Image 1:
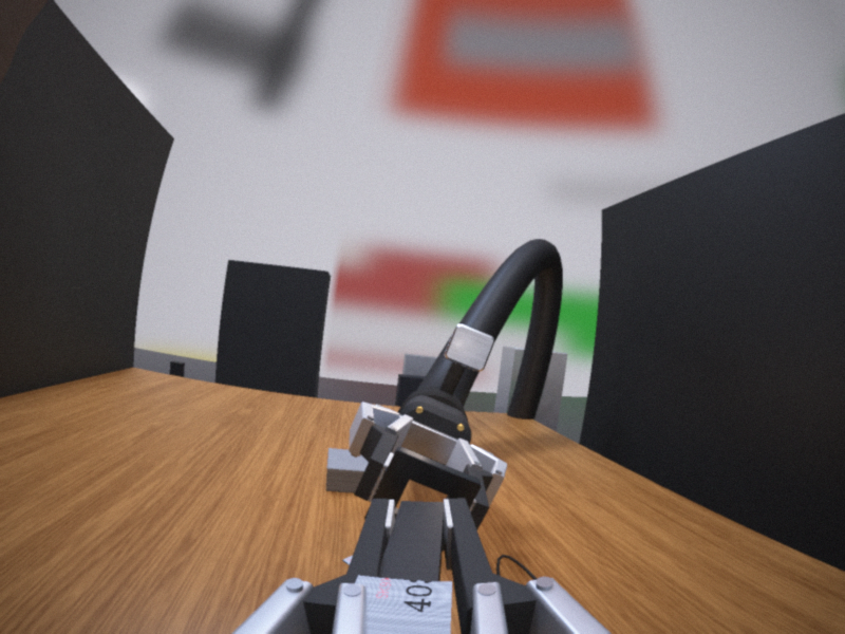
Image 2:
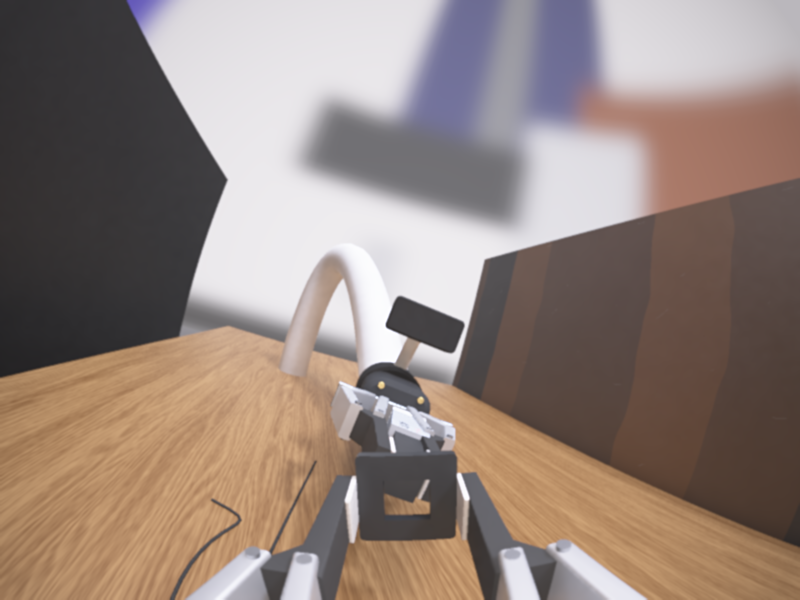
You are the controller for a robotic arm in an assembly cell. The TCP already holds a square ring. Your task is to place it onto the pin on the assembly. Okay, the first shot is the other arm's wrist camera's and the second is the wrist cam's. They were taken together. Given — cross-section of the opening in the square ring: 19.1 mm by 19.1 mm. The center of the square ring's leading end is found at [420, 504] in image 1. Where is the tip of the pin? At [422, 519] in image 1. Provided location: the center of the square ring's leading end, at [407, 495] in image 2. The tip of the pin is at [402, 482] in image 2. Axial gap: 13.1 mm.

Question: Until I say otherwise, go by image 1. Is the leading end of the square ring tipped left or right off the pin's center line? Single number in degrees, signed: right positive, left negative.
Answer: 0
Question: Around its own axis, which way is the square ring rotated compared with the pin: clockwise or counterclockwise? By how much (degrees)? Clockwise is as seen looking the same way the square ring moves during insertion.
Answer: Counterclockwise, 24°
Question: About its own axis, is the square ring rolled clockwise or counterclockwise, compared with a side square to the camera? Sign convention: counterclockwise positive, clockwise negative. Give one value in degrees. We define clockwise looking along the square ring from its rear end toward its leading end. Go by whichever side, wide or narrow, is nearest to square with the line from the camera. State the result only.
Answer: 14
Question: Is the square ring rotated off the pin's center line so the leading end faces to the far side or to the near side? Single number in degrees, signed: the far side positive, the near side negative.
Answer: 0
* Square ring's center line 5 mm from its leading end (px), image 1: [421, 499]
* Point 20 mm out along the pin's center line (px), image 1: [426, 498]
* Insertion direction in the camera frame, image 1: [-0.09, -0.01, -1.00]
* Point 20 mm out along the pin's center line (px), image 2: [402, 501]
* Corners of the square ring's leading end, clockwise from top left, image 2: [356, 452], [455, 449], [454, 532], [361, 534]
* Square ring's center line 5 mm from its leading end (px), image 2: [407, 500]
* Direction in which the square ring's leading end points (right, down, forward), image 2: [0.01, 0.12, 0.99]
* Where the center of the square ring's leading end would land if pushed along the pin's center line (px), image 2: [406, 483]
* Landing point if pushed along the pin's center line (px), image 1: [418, 519]
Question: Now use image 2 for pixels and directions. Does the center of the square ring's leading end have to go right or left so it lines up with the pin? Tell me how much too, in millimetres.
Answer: Left, 2 mm
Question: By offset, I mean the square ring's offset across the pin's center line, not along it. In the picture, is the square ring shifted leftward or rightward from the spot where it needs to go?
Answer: It's shifted rightward.
